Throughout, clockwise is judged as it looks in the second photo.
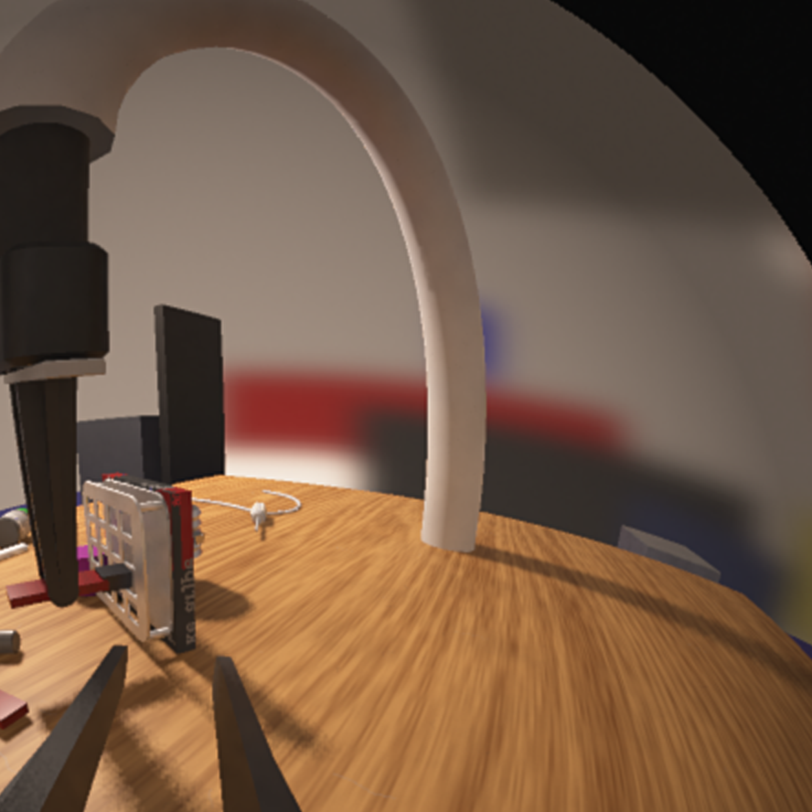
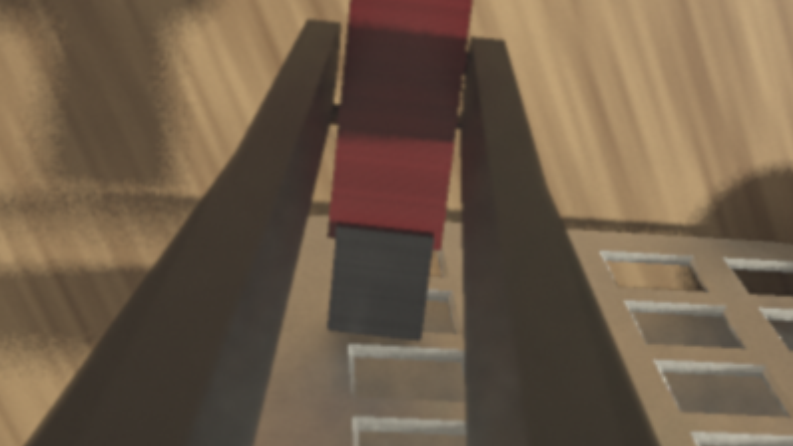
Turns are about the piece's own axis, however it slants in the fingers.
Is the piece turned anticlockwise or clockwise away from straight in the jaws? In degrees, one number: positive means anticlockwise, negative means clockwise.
0.0
